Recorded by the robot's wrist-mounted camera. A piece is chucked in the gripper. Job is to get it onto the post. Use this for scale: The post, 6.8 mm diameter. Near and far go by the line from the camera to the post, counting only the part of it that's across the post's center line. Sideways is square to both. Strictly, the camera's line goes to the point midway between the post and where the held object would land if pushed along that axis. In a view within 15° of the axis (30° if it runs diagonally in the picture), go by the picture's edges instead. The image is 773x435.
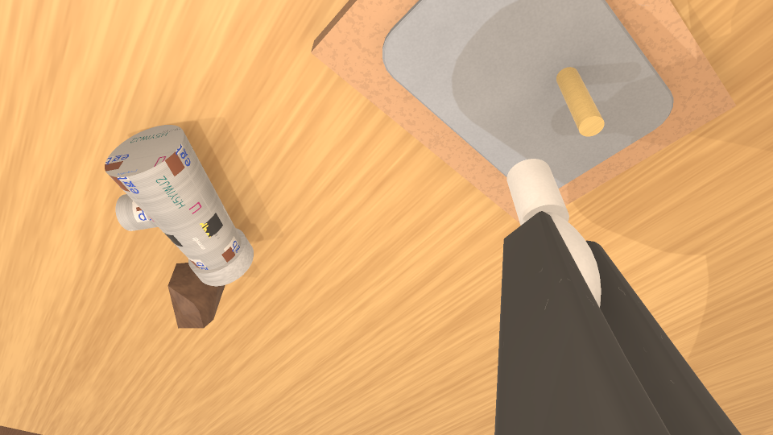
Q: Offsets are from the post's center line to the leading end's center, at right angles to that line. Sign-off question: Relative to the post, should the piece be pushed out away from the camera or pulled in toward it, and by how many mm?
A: In toward the camera, 8.3 mm
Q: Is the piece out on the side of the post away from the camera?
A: Yes
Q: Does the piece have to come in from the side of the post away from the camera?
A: Yes
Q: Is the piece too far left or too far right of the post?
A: left
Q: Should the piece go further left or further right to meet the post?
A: right
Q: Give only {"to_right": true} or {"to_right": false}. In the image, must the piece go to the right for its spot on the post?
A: {"to_right": true}
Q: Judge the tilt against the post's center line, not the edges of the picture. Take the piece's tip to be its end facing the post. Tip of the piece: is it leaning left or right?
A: Left.
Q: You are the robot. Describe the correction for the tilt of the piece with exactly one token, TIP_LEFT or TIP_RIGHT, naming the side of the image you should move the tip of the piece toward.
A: TIP_RIGHT
